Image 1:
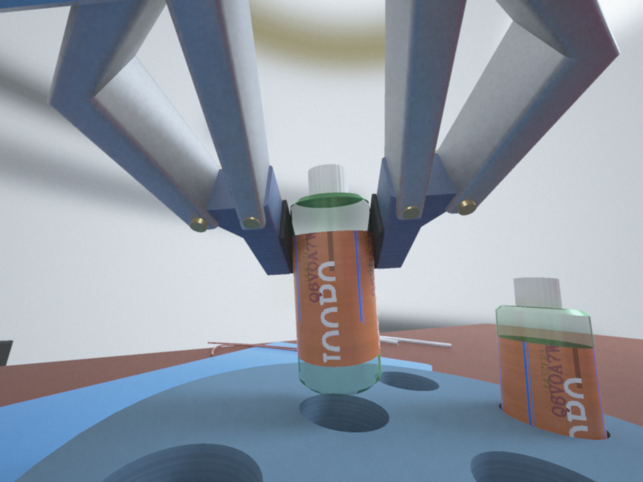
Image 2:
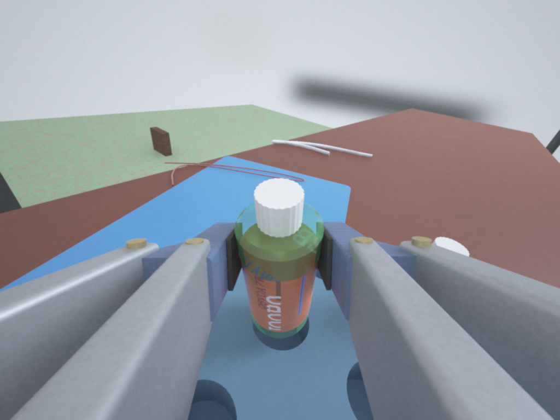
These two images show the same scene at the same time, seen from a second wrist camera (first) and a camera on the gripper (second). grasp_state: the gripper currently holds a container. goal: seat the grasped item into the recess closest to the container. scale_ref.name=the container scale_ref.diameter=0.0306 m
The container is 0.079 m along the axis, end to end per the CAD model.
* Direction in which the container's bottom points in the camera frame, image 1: [0.06, 1.00, -0.07]
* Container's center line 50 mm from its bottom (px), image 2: (279, 250)
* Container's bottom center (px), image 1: (340, 377)
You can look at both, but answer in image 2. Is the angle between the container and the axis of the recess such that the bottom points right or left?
Right
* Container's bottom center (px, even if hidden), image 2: (279, 308)
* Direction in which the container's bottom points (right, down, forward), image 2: [0.00, 0.74, 0.67]
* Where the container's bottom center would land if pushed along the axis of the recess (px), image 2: (277, 319)
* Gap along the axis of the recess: 10.7 mm
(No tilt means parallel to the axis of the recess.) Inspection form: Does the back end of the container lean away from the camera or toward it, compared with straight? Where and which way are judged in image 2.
The back end leans 10° toward the camera.
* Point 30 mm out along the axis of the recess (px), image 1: (347, 324)
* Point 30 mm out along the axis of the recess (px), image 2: (288, 285)
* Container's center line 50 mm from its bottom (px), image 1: (331, 243)
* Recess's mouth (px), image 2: (280, 319)
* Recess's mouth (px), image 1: (343, 409)
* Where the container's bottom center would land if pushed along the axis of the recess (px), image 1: (338, 409)
